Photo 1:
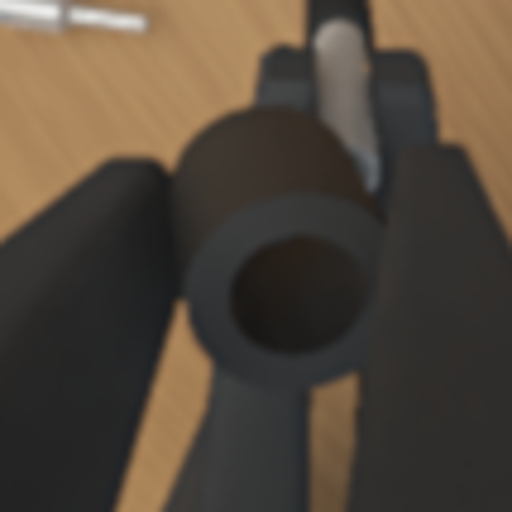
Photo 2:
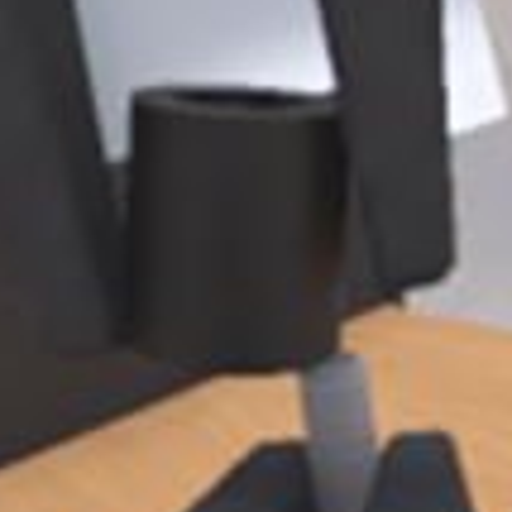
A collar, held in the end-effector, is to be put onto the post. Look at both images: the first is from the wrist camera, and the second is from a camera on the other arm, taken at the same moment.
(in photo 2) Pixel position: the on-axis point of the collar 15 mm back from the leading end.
(238,162)
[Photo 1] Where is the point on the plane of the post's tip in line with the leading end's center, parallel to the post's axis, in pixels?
(265,182)
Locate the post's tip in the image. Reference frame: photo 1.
(347,175)
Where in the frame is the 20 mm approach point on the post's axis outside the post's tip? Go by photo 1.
(353,277)
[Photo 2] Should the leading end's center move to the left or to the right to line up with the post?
Right
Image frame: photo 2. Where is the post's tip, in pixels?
(330,359)
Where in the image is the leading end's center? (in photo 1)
(264,193)
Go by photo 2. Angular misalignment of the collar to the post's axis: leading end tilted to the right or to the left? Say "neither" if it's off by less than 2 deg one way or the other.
Left
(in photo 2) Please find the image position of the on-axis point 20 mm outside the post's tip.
(300,121)
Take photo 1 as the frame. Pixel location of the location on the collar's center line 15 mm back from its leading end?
(288,267)
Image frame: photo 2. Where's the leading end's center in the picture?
(233,342)
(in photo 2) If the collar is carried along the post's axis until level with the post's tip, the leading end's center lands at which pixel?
(237,369)
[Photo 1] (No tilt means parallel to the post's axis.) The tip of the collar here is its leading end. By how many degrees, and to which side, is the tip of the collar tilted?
10° to the left
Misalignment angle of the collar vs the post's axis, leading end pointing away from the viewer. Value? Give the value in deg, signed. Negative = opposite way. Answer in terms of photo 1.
1
